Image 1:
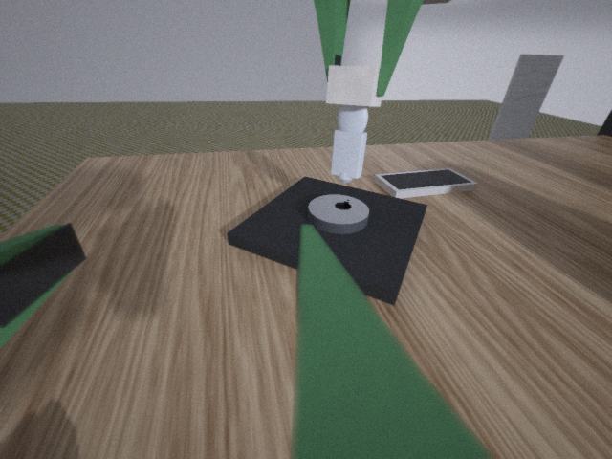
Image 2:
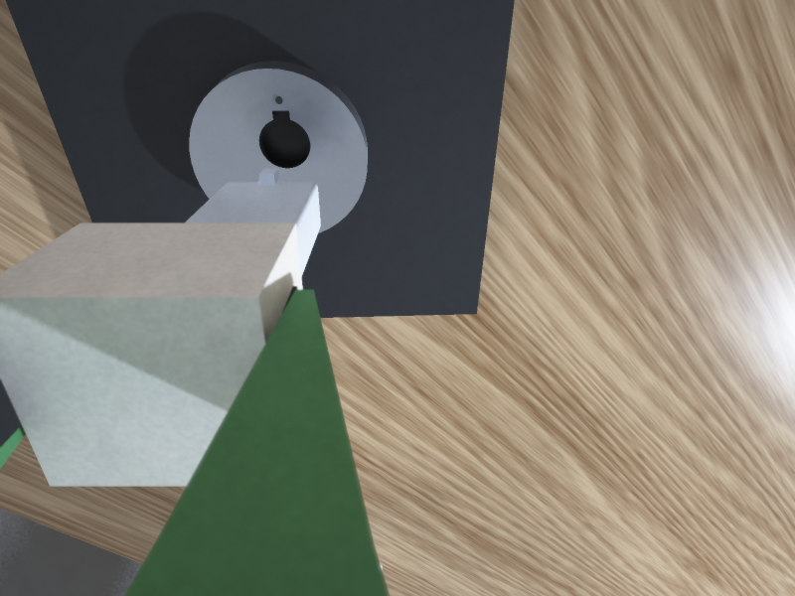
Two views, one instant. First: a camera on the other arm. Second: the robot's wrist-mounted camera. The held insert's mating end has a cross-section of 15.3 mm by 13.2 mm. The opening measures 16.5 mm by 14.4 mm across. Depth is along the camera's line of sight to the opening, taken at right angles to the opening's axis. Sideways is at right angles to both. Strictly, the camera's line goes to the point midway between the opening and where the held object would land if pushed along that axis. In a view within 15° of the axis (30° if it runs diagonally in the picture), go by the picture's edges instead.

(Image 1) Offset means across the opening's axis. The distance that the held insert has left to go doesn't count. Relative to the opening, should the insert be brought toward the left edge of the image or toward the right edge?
It should be brought toward the right edge.
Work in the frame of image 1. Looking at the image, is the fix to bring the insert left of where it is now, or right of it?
The fix is to bring it right.
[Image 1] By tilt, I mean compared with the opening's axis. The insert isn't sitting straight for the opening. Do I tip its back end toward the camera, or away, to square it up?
Toward
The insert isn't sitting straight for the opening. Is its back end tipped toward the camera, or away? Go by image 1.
Away
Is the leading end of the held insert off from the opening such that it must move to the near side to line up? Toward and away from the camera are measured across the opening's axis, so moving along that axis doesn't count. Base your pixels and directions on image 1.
No
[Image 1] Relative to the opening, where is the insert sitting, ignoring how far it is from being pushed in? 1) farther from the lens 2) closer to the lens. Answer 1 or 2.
2
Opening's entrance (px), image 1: (343, 205)
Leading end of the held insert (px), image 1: (345, 181)
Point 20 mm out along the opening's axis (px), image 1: (345, 184)
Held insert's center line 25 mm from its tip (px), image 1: (348, 149)
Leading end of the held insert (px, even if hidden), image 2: (278, 199)
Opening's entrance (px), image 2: (284, 144)
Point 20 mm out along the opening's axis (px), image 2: (274, 171)
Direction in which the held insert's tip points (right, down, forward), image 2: [0.00, -0.48, 0.88]
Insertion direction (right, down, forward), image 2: [-0.04, -0.59, 0.81]
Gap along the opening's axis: 24.5 mm
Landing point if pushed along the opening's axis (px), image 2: (290, 162)
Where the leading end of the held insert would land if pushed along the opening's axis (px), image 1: (341, 208)
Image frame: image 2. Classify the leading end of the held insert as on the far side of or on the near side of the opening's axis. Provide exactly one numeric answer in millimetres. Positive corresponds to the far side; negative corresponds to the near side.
+4.6
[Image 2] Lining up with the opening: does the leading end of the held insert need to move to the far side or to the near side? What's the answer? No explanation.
Near side
